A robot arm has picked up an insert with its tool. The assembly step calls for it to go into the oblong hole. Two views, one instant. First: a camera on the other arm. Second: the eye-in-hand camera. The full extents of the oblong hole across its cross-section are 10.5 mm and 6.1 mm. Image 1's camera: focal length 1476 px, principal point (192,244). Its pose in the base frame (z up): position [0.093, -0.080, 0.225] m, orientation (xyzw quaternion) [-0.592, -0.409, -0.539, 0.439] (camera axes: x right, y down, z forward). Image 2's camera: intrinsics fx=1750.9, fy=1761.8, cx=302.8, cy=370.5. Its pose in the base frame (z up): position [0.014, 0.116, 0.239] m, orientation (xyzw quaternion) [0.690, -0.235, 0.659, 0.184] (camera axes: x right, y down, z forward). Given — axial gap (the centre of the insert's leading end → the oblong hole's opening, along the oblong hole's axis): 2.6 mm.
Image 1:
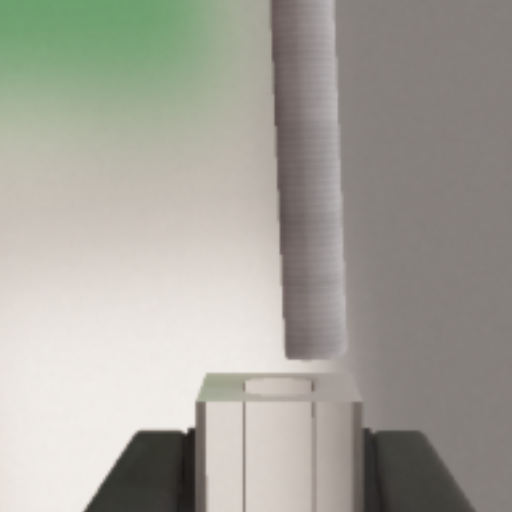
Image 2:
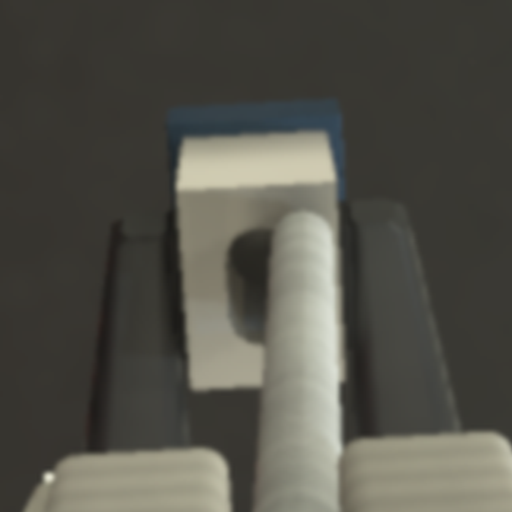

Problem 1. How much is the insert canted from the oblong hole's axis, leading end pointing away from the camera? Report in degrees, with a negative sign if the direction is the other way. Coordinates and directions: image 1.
+1
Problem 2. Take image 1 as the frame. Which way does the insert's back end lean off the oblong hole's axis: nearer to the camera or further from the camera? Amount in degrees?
Nearer, 1°
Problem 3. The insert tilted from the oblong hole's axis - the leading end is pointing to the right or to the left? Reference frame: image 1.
Right
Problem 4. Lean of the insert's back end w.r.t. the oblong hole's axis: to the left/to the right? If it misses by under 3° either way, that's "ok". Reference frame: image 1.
ok
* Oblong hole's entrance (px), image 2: (262,287)
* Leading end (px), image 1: (316,352)
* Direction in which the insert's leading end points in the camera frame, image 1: [0.04, 1.00, 0.06]
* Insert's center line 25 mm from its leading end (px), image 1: (304,66)
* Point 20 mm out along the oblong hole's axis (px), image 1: (278,153)
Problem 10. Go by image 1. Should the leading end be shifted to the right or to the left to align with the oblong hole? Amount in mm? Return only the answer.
Left, 3.2 mm
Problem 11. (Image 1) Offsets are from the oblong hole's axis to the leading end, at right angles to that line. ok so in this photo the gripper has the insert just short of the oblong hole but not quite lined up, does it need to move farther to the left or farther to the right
farther to the left
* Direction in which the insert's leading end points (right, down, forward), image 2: [0.00, -0.37, 0.93]
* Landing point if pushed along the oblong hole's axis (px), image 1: (316,382)
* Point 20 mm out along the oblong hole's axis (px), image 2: (265,369)
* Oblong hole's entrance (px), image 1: (278,386)
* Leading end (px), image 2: (300,266)
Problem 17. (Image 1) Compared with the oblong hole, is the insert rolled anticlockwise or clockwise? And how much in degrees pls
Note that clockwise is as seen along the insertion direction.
Clockwise, 7°
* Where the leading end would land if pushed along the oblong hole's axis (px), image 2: (299,257)
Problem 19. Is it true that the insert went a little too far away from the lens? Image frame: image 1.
Yes
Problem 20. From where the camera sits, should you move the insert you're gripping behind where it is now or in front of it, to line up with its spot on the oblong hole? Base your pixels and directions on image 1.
In front
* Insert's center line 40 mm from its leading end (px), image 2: (296,468)
